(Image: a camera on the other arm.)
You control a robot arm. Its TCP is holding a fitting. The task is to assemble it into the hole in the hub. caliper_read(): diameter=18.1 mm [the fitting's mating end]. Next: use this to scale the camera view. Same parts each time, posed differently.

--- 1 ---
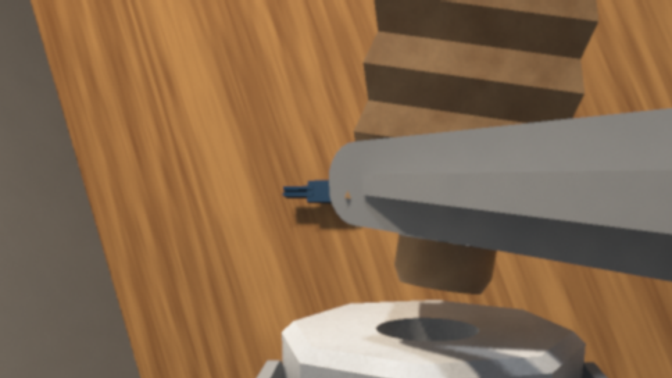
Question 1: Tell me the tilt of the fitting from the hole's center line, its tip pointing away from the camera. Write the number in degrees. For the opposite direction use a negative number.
-5
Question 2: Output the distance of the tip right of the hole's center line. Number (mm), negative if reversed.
2.2

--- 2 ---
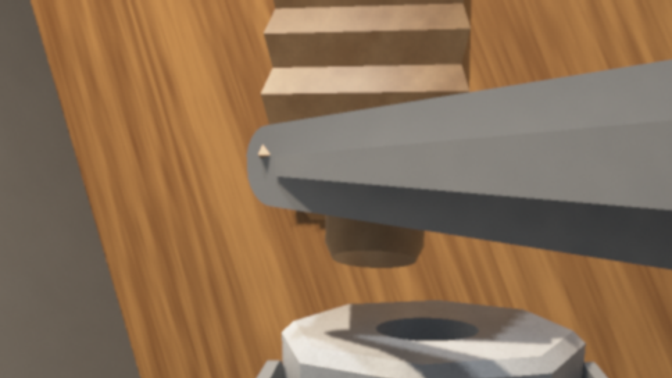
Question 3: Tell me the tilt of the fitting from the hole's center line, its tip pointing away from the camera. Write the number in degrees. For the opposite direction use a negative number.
-19
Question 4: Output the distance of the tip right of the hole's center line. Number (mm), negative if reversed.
-9.9

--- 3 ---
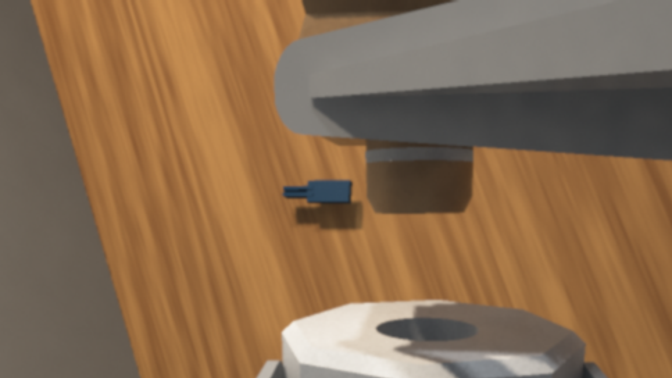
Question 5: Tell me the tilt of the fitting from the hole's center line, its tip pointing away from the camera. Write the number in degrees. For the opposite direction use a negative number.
-3
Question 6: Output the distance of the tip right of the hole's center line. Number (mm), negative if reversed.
-1.8
